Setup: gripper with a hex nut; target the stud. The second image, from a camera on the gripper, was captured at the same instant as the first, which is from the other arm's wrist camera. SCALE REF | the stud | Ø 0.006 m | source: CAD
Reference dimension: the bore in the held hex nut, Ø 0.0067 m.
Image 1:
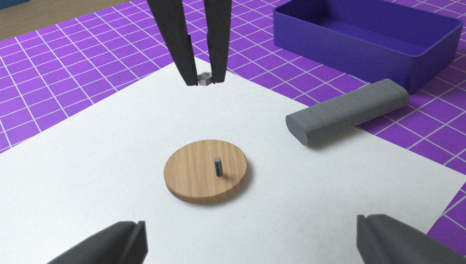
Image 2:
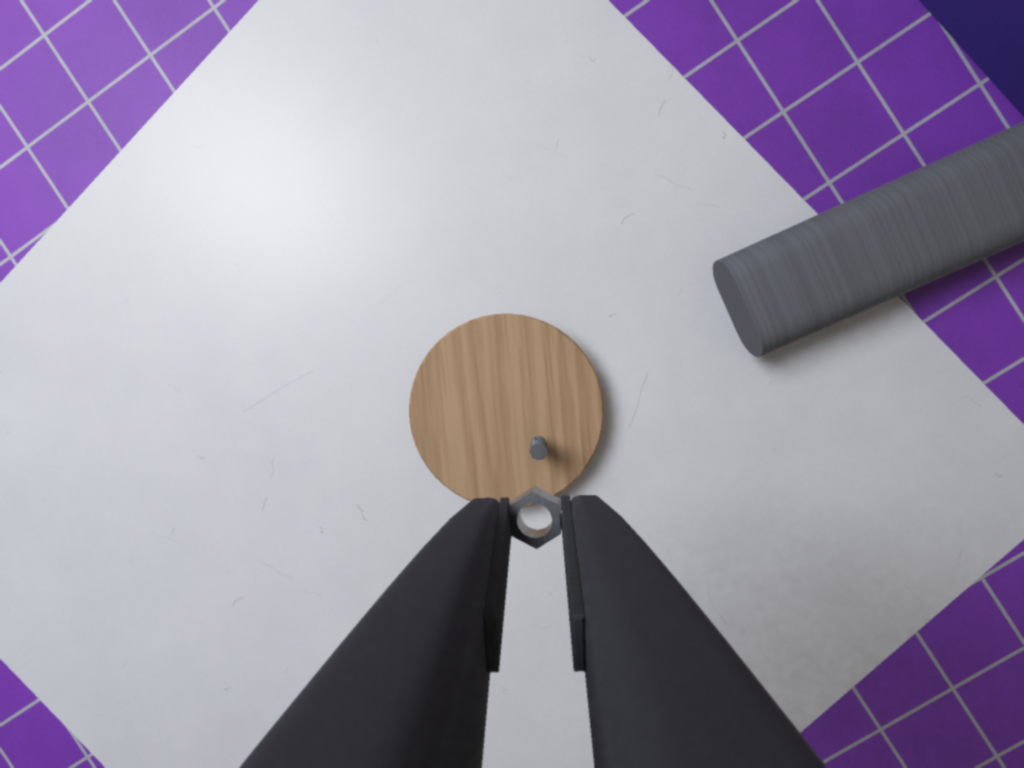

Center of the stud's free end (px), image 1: [217, 159]
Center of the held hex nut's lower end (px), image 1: [206, 82]
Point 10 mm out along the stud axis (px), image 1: [215, 149]
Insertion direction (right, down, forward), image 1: [0.09, 0.78, 0.62]
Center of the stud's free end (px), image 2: [538, 451]
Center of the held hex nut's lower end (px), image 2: [537, 512]
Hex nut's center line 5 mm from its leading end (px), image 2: [534, 520]
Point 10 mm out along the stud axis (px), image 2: [538, 457]
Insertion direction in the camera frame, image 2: [0.05, -0.05, 1.00]
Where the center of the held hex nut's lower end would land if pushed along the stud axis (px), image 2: [538, 452]
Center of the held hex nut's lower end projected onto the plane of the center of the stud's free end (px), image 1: [217, 159]

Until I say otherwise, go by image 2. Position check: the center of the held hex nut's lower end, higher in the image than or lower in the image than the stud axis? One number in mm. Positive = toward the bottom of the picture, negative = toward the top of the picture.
0
